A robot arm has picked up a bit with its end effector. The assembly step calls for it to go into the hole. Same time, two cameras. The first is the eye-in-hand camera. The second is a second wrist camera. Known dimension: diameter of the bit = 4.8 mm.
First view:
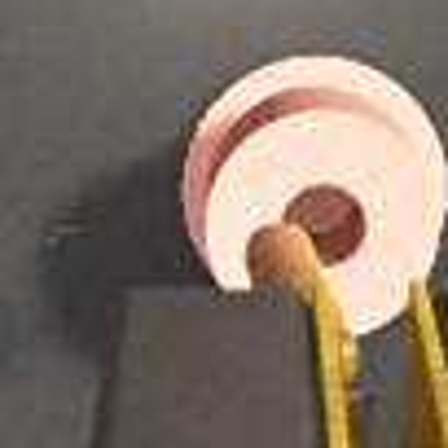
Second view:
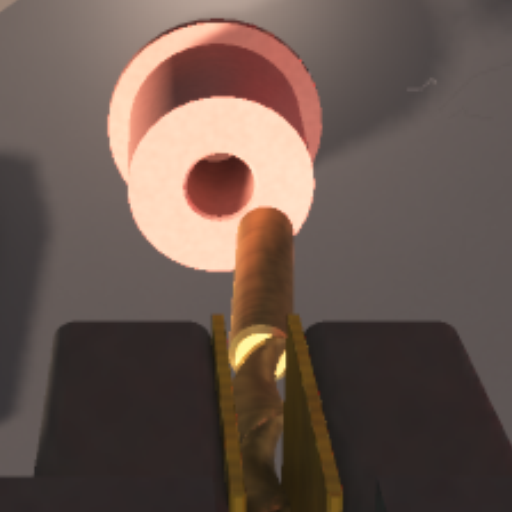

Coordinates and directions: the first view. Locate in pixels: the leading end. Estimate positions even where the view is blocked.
(277, 253)

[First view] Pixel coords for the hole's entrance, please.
(322, 227)

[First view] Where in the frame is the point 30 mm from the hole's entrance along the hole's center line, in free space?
(343, 326)

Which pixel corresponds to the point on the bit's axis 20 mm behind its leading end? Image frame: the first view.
(309, 336)

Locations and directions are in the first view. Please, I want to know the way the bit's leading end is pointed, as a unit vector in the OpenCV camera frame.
[-0.07, -0.33, 0.94]

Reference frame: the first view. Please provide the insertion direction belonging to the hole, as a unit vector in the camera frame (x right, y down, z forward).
[0.00, -0.29, 0.96]

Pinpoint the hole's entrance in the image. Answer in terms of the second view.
(220, 186)

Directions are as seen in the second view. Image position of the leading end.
(265, 230)

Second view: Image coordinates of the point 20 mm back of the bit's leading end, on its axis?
(262, 329)

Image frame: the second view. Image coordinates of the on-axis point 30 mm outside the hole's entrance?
(235, 342)

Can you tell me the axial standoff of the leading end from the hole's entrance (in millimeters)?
9.5 mm

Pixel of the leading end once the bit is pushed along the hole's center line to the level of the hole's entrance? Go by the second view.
(259, 187)

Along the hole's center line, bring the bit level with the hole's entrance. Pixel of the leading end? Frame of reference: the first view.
(274, 226)

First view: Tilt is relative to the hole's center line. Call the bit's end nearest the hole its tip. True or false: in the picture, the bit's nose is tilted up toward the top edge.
True

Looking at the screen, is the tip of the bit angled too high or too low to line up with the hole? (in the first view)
Too high

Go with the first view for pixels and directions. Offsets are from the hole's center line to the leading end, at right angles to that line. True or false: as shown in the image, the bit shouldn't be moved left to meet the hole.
True

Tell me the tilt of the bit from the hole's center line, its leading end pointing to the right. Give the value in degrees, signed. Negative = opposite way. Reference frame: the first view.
-4

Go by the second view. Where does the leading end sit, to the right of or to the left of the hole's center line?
right

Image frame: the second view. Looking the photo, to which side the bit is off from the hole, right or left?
Right

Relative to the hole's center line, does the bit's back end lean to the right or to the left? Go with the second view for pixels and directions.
left

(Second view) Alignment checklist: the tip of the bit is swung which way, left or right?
right
